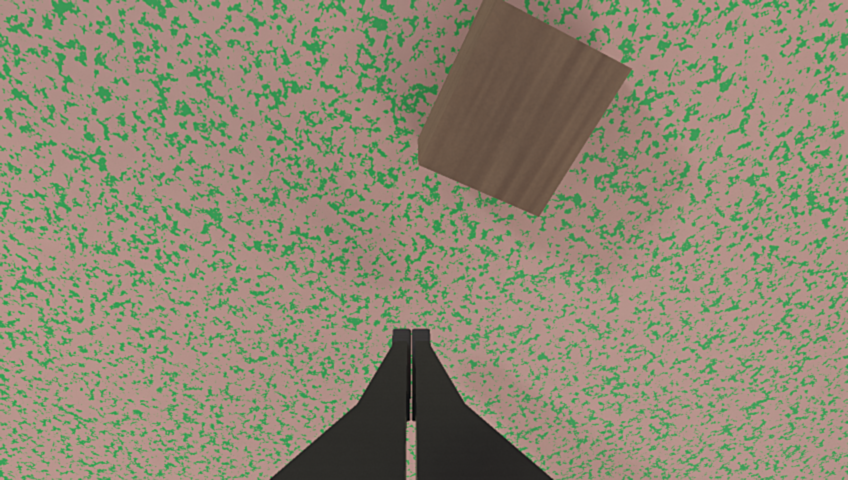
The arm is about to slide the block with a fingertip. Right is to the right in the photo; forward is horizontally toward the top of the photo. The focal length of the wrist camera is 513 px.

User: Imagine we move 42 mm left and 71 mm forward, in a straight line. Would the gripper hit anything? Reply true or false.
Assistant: false
